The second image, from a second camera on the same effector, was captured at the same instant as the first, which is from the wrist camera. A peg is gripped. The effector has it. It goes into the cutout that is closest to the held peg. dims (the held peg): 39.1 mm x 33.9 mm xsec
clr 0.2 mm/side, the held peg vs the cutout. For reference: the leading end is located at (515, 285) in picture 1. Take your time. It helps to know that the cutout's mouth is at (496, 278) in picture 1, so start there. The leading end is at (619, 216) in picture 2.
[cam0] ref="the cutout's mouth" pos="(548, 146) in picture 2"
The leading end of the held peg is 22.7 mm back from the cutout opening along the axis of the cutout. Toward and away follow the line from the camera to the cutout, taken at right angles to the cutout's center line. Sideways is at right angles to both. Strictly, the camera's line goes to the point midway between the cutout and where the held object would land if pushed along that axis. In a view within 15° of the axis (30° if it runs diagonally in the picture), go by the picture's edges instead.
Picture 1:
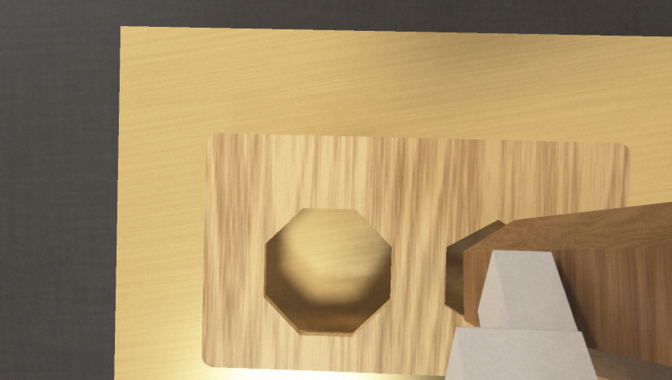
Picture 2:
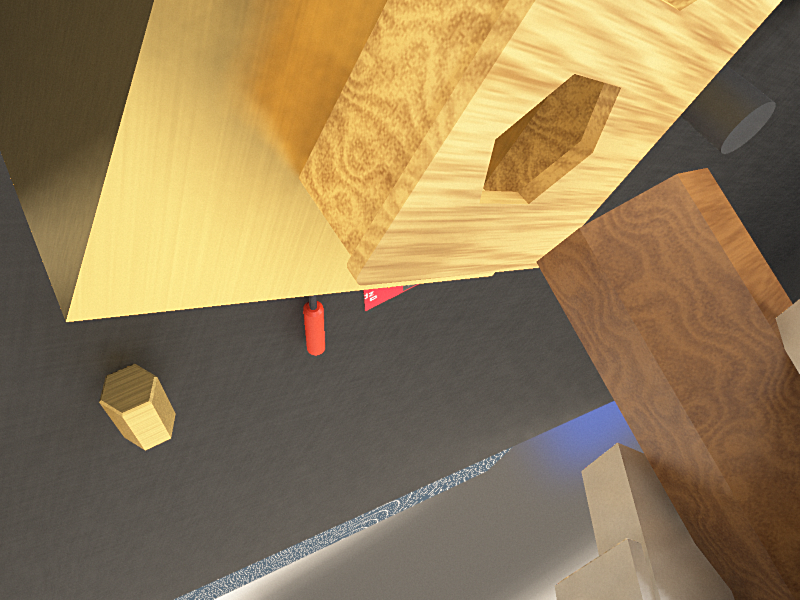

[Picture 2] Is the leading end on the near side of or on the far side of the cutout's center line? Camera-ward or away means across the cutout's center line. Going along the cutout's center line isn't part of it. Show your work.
Picture 2: leading end at (619, 216), cutout at (548, 146)
Picture 1: leading end at (515, 285), cutout at (496, 278)
Let g be the gap along the axis, d the offset away from picture 2's camera, and s the offset to the right in picture 2
s ≈ 0.6 mm
In picture 2 it looks 20.9 mm out along the axis: 0.89 g + 0.46 d = 20.9
In picture 1 it looks -1.4 mm across the axis (down is positive): -0.97 d + 0.26 s = -1.4
Solving: g = 22.7 mm, d = 1.6 mm
=> far side
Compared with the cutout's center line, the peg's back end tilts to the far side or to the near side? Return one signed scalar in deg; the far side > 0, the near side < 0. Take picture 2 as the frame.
13
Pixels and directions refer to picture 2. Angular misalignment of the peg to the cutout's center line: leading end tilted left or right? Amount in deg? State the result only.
12° right
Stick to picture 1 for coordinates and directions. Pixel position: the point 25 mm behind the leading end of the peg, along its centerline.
(569, 290)
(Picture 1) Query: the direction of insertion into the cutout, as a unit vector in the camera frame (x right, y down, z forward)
[0.03, -0.02, 1.00]
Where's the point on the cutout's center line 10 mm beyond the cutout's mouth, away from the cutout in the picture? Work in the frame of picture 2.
(577, 176)
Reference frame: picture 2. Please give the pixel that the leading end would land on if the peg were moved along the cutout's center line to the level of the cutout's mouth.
(552, 147)
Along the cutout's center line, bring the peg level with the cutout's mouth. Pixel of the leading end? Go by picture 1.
(496, 273)
